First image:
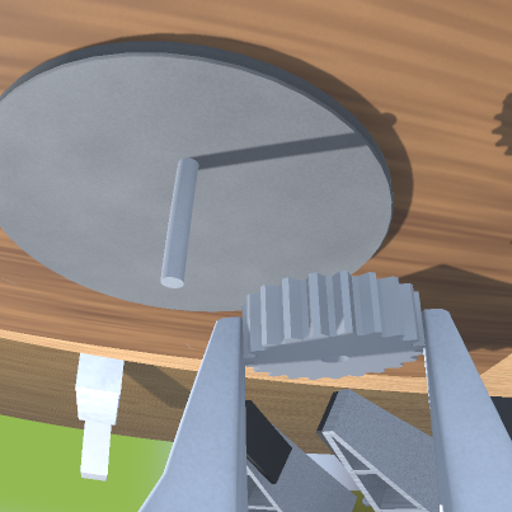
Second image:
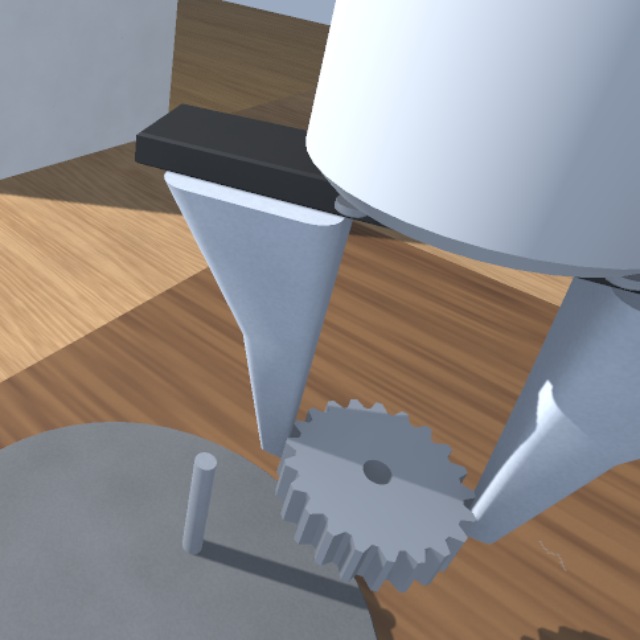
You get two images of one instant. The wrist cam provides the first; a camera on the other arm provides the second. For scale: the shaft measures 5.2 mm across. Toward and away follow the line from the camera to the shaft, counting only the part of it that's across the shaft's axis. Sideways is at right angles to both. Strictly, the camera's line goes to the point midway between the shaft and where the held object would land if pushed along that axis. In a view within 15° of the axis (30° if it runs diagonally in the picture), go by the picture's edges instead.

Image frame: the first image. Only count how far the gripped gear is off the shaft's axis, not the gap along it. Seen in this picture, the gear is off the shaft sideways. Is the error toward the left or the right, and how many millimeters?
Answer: Toward the right, 34.1 mm
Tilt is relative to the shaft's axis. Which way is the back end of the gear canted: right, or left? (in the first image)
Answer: It's canted right.
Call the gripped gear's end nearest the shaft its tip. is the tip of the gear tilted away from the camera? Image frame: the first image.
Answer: no
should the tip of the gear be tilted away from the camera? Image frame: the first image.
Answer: yes
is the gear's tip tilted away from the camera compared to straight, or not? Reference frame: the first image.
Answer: no
